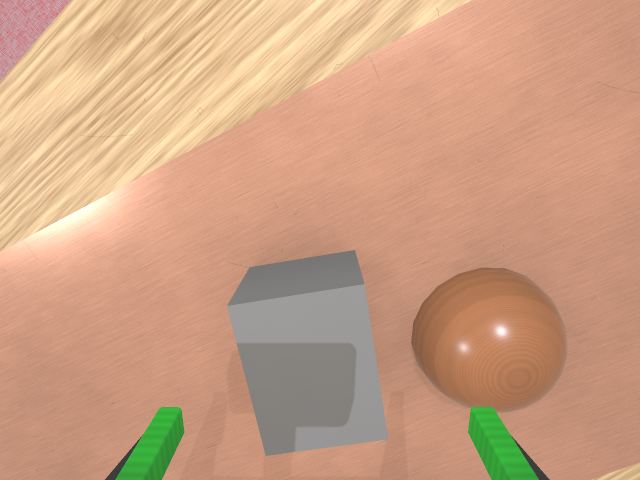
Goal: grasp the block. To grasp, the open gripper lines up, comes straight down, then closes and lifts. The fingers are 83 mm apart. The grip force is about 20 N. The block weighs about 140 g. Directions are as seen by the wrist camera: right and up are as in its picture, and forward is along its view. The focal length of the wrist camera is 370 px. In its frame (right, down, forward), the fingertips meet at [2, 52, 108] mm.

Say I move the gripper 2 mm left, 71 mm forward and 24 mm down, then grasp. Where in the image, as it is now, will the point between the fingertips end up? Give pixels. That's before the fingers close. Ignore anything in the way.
[318, 399]

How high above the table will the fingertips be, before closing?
17 mm

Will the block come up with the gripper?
Yes.
